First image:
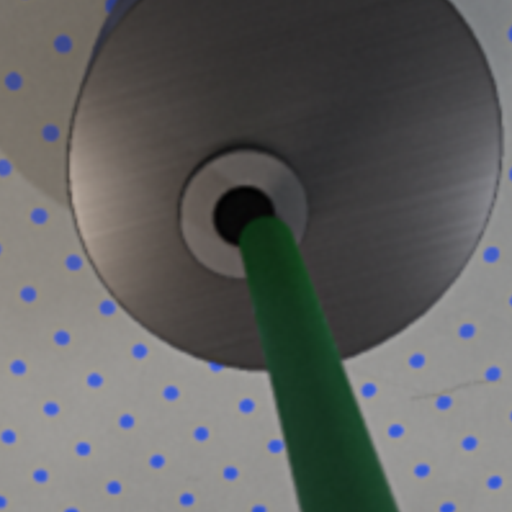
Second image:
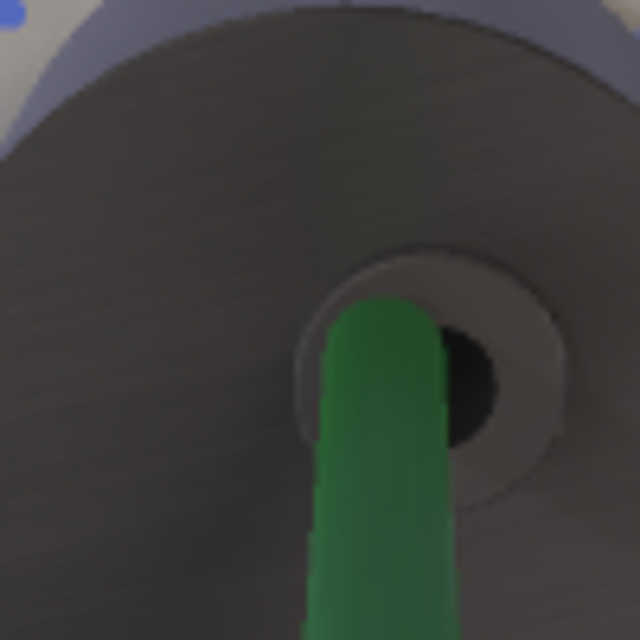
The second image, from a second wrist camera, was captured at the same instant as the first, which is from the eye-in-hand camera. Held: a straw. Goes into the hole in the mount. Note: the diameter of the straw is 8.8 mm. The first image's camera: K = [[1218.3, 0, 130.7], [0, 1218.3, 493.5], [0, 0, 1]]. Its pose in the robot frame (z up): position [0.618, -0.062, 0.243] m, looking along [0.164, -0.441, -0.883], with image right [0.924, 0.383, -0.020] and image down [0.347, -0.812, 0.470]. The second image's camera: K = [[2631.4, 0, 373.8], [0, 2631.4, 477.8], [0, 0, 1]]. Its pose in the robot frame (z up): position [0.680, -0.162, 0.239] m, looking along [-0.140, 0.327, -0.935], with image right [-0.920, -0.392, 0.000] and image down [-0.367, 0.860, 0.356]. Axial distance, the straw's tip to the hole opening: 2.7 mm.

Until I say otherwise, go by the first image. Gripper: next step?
Shift the straw 0.24 cm left and 0.45 cm closer to the camera. Then slide it straight in.
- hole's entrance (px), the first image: (243, 216)
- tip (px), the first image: (266, 244)
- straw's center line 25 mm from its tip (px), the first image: (281, 293)
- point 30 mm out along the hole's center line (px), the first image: (257, 275)
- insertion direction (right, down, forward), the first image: [0.02, -0.47, 0.88]
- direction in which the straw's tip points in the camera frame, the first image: [0.01, -0.46, 0.89]
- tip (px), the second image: (384, 353)
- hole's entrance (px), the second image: (431, 388)
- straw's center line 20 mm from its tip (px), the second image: (383, 450)
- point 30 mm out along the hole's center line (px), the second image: (440, 538)
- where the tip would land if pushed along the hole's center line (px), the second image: (383, 342)
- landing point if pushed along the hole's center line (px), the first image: (265, 239)

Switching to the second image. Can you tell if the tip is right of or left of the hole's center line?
left

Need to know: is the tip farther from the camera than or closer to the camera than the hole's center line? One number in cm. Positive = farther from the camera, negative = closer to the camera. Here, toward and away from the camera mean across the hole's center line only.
-0.38

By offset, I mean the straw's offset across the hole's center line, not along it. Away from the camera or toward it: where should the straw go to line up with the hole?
Away from it
